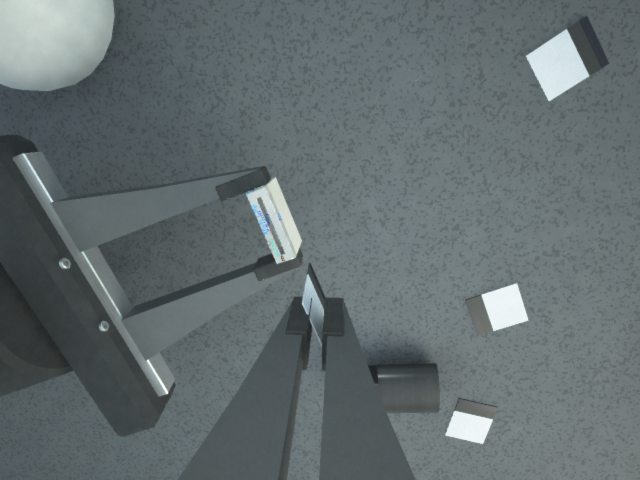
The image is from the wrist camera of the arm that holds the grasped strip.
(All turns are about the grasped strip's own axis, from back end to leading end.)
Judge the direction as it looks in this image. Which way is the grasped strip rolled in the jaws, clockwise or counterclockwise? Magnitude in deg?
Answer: 22° counterclockwise
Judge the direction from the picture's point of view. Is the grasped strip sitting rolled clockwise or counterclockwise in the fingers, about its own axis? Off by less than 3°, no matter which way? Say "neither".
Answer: Counterclockwise
